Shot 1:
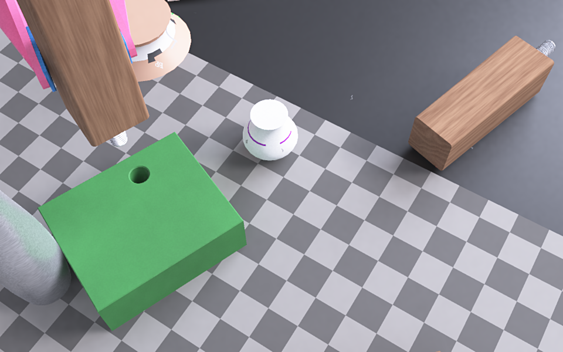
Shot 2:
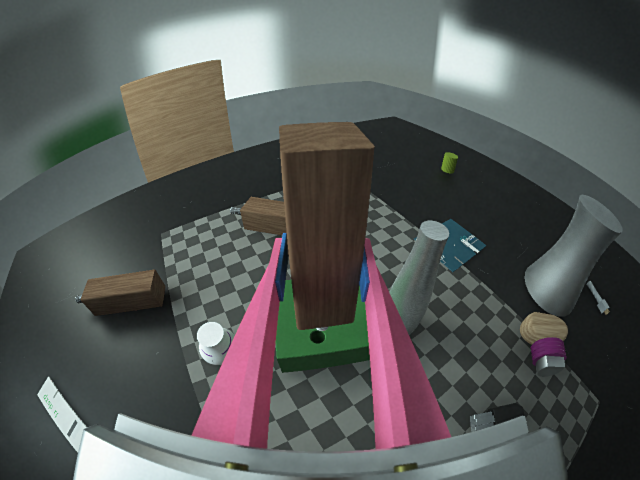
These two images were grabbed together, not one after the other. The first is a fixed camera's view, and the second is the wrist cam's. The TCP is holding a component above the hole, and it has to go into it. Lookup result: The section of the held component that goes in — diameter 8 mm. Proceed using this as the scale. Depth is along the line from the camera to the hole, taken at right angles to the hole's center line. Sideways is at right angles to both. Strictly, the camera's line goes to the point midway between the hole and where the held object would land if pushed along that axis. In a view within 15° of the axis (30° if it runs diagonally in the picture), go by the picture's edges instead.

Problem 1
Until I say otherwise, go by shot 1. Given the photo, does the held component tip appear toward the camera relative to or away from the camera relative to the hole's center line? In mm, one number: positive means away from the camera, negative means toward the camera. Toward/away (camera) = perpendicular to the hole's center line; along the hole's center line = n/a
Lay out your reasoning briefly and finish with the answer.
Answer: Shot 1: leading end at (119, 140), hole at (139, 174)
Shot 2: leading end at (321, 325), hole at (317, 336)
Let g be the gap along the axis, d the offset away from shot 1's camera, and s the offset to the right in shot 1
s ≈ -2.7 mm
In shot 1 it looks 18.1 mm out along the axis: 0.56 g + 0.83 d + 0.01 s = 18.1
In shot 2 it looks 6.4 mm out along the axis: 0.46 g - 0.89 d + 0.06 s = 6.4
Solving: g = 24.5 mm, d = 5.3 mm
So: 5.3
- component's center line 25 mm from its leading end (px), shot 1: (105, 106)
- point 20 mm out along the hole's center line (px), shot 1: (130, 151)
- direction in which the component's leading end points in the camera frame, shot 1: [0.01, 0.52, 0.86]
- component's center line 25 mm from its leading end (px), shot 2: (321, 299)
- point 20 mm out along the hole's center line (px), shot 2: (317, 321)
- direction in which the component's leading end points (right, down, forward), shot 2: [0.00, 0.75, 0.66]
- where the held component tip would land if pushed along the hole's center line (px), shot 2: (321, 343)
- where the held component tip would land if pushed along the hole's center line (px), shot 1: (130, 168)
